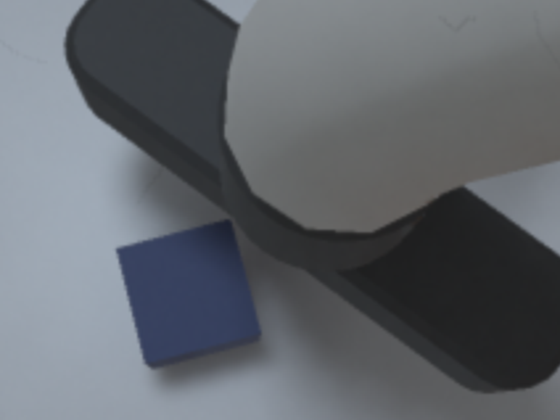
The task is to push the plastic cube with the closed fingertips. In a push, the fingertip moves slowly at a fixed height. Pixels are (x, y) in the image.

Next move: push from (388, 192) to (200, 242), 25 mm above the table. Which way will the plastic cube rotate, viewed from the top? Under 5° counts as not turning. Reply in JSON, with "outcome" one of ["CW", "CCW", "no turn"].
{"outcome": "CCW"}
